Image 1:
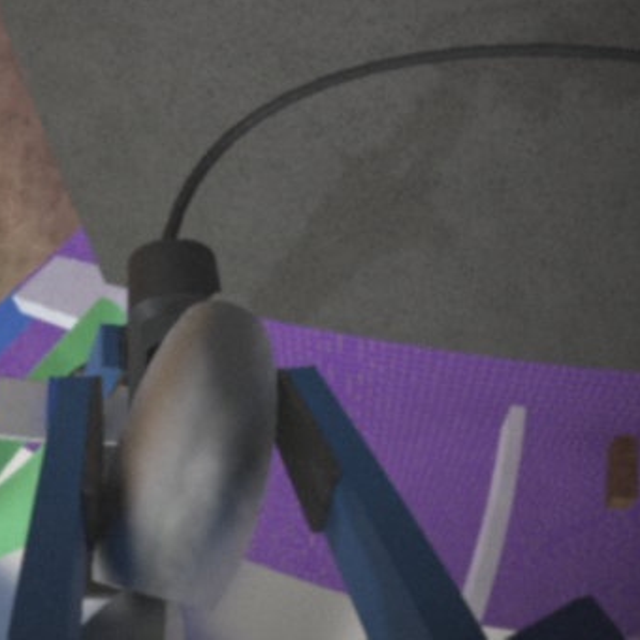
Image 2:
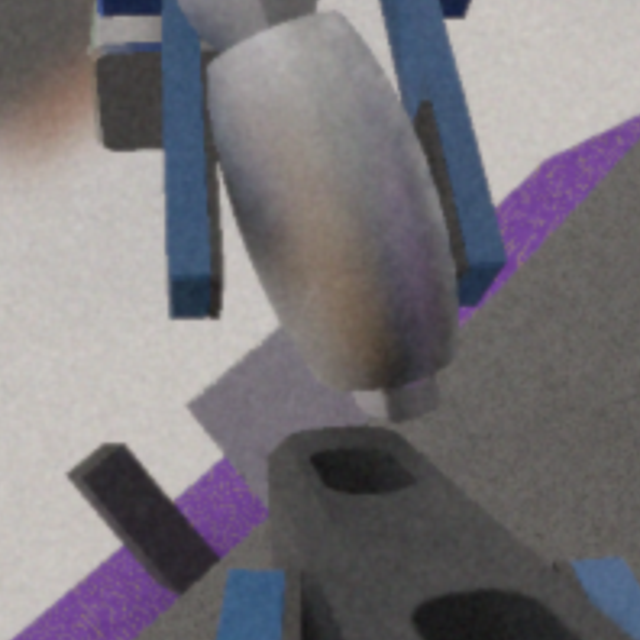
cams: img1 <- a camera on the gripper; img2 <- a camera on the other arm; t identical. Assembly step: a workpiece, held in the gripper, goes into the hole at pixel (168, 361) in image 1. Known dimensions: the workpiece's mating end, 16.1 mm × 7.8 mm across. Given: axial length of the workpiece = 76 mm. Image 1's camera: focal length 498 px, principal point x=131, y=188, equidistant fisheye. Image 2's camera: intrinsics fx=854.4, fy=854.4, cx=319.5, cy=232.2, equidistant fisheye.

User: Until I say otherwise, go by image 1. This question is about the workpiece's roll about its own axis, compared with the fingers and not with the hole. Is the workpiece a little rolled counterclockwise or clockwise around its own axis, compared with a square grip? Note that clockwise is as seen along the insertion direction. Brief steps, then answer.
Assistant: Across its tip, its midline runs from x=211, y=315 to x=250, y=319
Square in the fingers, that would run from x=211, y=313 to x=250, y=322
So it's rolled about 11° counterclockwise
Final answer: counterclockwise

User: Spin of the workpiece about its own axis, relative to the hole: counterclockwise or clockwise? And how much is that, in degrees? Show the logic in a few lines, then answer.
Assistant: Across its tip, its midline runs from x=211, y=315 to x=250, y=319
Matched to the hole, that would run from x=211, y=313 to x=250, y=322
So it's rolled about 11° counterclockwise
Final answer: 11° counterclockwise

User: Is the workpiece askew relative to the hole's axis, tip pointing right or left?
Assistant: right

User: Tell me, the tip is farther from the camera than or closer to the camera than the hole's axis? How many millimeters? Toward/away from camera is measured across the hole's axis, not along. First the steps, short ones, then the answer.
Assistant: Image 1: tip at x=230, y=317, hole at x=168, y=361
Image 2: tip at x=399, y=404, hole at x=360, y=468
Let g be the gap along the axis, d the offset away from image 1's camera, and s the offset to the right in image 1
s ≈ 13.2 mm
In image 1 it looks -7.1 mm out along the axis: 0.88 g + 0.47 d - 0.03 s = -7.1
In image 2 it looks 8.4 mm out along the axis: 0.96 g - 0.27 d + 0.11 s = 8.4
Solving: g = 2.1 mm, d = -18.2 mm
Final answer: 18.2 mm closer

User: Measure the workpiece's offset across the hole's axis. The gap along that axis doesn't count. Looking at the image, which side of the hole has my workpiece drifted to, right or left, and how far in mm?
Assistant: Right, 13.2 mm

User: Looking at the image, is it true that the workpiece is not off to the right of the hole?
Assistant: No
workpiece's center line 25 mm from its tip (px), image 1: x=200, y=444
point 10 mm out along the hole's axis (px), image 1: x=171, y=403
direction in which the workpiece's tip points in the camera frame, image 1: [0.30, -0.65, 0.70]
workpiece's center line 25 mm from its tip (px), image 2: x=338, y=228
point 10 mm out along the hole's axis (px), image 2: x=358, y=379
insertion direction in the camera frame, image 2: [0.03, 1.00, 0.02]
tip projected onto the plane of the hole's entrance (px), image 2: x=400, y=420
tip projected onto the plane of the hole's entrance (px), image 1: x=229, y=308
